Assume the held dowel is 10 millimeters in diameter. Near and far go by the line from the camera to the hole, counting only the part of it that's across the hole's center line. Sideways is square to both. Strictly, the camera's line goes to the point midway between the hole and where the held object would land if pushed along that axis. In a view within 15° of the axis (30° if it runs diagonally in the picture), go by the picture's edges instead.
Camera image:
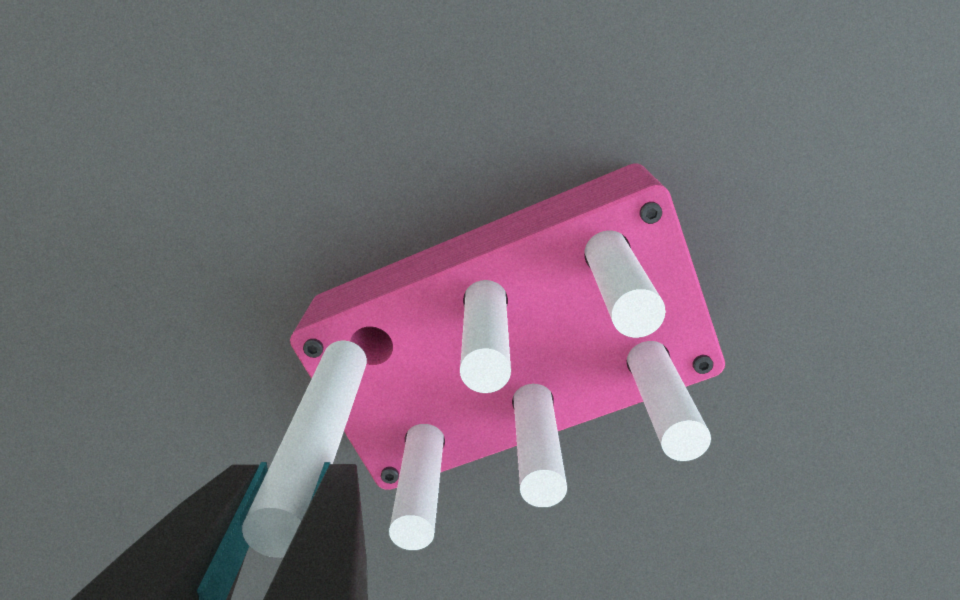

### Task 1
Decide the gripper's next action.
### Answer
Move the held dowel 0.5 cm right and 0.2 cm farther from the camera. Then push it straight in.
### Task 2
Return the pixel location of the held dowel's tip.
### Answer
(344, 359)
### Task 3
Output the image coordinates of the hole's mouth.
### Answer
(371, 346)
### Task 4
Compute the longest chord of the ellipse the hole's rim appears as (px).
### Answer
44 px
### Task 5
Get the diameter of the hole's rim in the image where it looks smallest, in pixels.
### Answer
38 px
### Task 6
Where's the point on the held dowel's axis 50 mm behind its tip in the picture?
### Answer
(284, 508)
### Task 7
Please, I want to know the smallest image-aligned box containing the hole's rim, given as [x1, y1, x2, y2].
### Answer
[349, 326, 393, 365]
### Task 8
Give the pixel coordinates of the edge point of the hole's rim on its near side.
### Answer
(378, 327)
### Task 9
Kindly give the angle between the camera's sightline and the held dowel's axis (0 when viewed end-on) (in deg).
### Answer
31°
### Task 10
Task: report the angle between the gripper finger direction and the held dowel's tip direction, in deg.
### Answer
0°
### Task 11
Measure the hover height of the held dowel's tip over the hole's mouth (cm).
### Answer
1.4 cm
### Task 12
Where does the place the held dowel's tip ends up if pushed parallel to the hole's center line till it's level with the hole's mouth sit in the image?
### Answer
(355, 333)
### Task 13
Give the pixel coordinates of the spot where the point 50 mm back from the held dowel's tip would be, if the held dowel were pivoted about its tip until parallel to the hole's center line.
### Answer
(284, 508)
